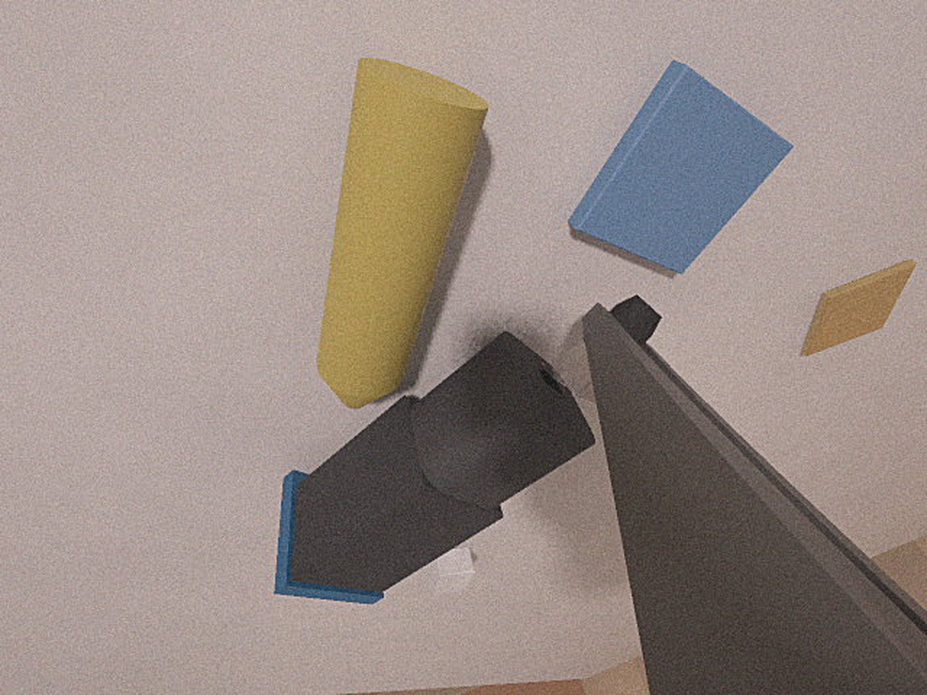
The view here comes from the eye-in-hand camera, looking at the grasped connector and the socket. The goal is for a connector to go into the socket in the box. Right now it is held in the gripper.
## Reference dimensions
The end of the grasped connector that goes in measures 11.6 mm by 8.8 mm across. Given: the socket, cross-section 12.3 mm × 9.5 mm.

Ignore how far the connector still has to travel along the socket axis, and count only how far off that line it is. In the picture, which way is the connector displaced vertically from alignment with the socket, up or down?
Down
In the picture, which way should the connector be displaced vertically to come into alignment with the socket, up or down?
Up
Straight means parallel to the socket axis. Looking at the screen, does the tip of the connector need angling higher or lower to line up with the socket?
Higher
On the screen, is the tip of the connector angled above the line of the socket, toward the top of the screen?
No
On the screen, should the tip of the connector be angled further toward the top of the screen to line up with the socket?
Yes
